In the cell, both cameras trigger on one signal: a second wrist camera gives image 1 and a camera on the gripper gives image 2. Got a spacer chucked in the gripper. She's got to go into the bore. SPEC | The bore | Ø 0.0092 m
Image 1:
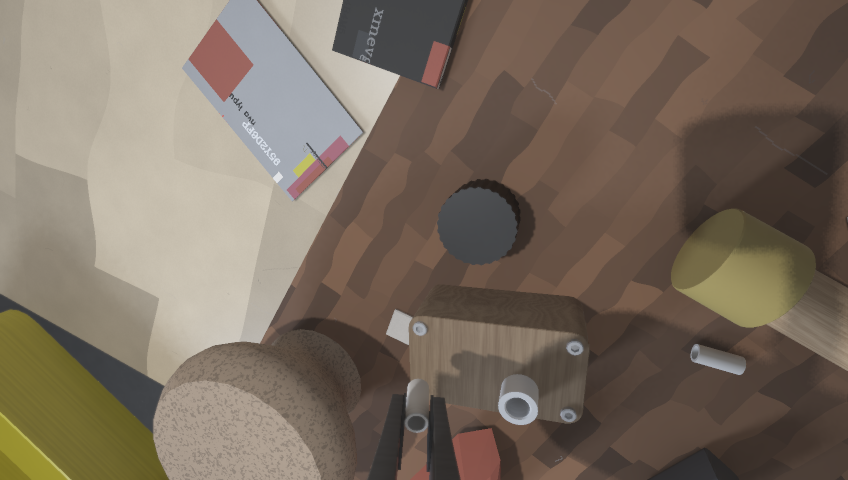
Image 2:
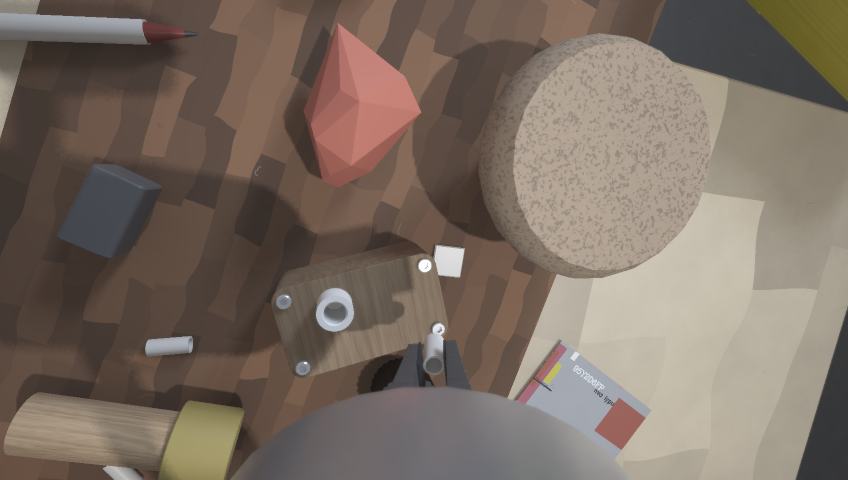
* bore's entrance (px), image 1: (517, 408)
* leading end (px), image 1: (418, 387)
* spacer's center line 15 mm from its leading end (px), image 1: (416, 416)
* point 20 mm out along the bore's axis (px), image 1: (513, 446)
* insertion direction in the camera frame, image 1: [0.27, -0.29, 0.92]
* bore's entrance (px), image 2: (335, 313)
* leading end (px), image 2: (434, 342)
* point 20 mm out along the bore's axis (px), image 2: (336, 331)
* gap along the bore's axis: 18 mm
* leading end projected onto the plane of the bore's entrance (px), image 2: (424, 326)
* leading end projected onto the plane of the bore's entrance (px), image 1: (431, 360)

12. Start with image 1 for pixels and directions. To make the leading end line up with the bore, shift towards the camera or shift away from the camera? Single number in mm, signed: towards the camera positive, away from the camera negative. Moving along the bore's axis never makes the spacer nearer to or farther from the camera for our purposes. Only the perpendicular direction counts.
-8

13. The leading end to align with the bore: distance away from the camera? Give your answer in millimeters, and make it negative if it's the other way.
+8

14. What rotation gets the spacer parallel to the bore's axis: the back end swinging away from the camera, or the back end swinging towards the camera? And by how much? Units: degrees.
away, 3°

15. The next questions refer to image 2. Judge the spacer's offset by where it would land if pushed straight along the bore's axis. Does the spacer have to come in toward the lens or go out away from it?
in

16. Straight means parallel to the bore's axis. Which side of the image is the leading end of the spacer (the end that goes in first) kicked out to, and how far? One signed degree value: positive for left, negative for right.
-14°

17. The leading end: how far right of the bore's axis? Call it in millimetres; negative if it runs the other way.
+33
